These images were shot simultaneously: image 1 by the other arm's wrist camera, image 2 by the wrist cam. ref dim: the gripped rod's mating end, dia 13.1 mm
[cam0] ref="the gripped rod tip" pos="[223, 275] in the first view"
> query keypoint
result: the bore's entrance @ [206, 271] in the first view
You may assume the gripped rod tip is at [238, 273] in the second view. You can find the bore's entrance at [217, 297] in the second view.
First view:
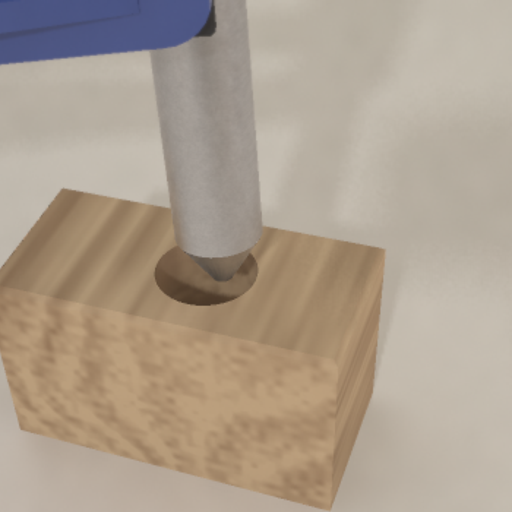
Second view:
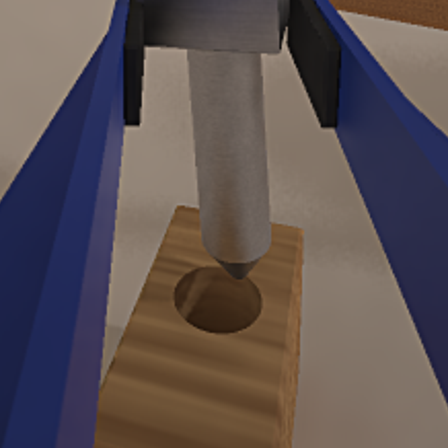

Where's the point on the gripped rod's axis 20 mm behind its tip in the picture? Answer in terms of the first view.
[211, 160]
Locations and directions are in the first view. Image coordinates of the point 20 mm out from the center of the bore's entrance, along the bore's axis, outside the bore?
[199, 164]
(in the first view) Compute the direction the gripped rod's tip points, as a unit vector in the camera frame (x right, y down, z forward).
[0.10, 0.76, 0.64]
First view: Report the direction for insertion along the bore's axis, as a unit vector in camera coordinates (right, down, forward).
[0.05, 0.70, 0.71]
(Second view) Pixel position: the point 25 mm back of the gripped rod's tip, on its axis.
[230, 154]
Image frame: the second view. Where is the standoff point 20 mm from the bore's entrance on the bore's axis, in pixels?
[219, 198]
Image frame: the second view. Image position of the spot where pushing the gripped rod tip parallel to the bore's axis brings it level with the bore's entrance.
[238, 285]
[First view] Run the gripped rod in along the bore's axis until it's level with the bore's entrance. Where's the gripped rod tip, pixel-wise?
[223, 288]
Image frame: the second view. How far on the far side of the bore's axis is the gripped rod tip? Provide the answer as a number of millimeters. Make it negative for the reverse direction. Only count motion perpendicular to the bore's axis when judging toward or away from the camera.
3.5
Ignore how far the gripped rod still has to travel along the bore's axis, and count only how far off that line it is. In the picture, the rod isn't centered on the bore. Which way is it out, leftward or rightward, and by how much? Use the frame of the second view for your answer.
Rightward, 3.8 mm
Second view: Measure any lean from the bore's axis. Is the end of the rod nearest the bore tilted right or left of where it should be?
right
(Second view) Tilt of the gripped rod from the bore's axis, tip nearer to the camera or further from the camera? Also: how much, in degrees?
Further, 4 degrees
